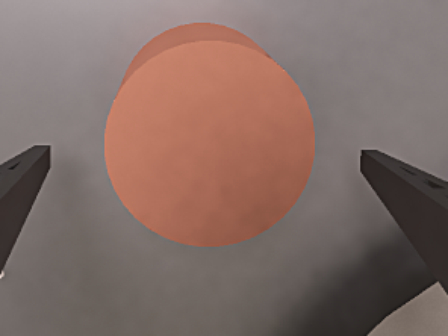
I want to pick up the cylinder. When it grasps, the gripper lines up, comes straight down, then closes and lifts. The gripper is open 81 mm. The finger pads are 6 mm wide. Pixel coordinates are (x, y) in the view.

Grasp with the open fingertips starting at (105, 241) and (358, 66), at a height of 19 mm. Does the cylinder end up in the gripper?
Yes.
